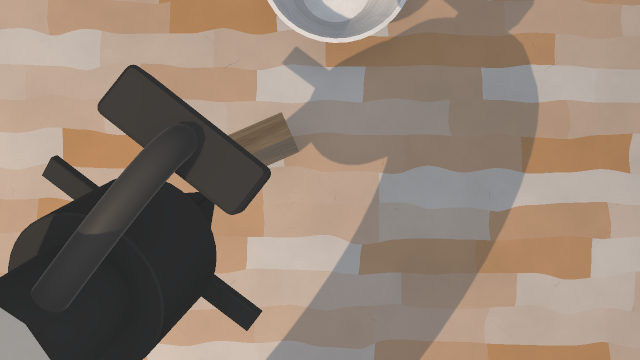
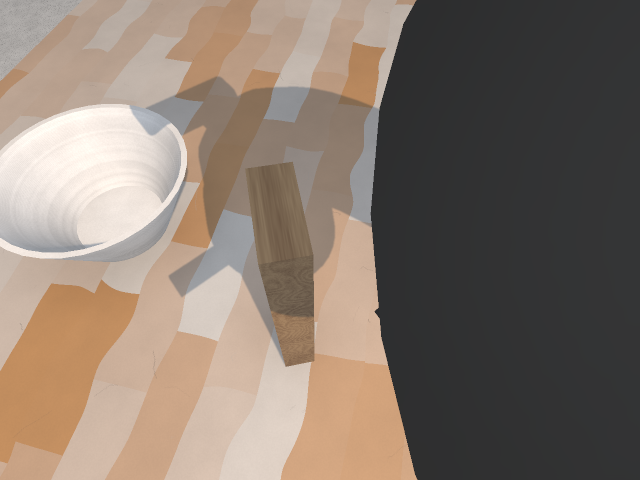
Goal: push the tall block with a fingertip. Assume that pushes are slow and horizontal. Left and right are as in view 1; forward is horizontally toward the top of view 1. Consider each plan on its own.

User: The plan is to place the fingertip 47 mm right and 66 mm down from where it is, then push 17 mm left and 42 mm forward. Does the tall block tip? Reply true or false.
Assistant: true

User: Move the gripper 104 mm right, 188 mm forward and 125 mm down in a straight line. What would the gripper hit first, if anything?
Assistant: The tall block
